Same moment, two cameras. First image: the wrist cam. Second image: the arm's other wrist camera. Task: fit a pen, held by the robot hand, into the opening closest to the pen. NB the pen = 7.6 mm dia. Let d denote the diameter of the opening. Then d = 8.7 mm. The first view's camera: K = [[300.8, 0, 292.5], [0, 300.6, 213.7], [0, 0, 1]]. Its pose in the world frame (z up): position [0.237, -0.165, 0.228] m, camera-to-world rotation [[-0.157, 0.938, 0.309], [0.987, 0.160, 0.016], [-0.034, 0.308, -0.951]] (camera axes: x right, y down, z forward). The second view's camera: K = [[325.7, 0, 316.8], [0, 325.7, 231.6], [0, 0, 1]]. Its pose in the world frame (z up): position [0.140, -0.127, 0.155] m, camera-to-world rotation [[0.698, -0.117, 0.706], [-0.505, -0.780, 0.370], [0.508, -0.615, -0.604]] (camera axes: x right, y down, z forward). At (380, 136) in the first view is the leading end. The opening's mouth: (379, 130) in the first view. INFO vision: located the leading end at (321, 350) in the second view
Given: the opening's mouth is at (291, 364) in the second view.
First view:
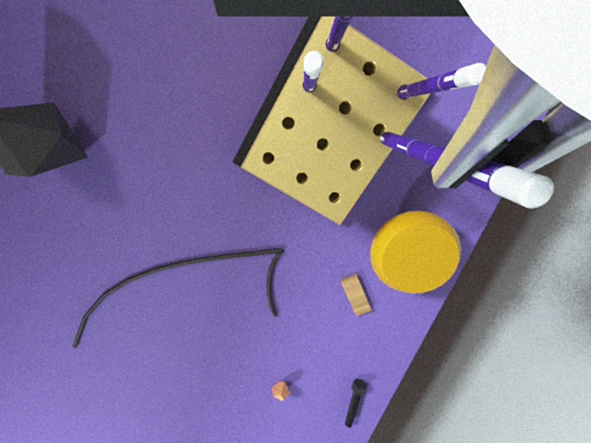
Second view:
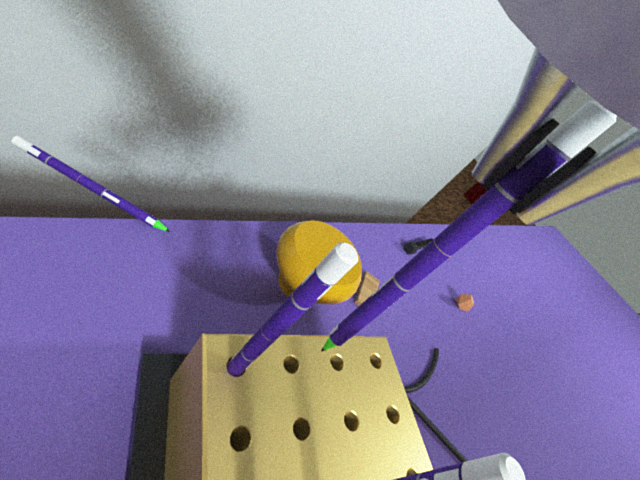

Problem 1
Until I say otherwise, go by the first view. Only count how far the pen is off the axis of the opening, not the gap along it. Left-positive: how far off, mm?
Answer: 4 mm
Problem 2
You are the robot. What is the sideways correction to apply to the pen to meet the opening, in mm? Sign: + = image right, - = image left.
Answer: +4 mm
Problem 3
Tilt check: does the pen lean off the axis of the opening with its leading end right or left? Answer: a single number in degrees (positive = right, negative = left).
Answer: -2
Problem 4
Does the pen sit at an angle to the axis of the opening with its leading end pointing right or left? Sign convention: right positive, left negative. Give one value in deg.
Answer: -2
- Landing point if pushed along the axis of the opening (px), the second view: (300, 367)
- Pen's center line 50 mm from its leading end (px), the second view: (391, 291)
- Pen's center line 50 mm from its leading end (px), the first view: (410, 146)
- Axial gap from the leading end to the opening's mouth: 21 mm
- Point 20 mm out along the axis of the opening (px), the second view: (311, 347)
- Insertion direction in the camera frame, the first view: [0.03, -0.31, 0.95]
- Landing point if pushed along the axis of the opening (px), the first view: (373, 134)
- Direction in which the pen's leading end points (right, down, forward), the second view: [-0.51, 0.65, 0.57]
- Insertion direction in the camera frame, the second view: [-0.51, 0.61, 0.60]
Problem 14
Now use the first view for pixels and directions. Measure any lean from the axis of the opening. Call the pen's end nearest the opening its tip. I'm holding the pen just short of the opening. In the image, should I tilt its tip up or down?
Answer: Down
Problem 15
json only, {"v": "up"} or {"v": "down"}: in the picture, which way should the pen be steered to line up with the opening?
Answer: {"v": "up"}
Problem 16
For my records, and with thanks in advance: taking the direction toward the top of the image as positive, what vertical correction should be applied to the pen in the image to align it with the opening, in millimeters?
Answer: +3 mm
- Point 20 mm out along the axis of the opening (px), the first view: (387, 131)
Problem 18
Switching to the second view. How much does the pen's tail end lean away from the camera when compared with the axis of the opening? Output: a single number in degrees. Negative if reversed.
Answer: 2
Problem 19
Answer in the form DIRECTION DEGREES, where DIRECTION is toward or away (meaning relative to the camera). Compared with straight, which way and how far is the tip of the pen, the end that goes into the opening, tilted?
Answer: toward 2
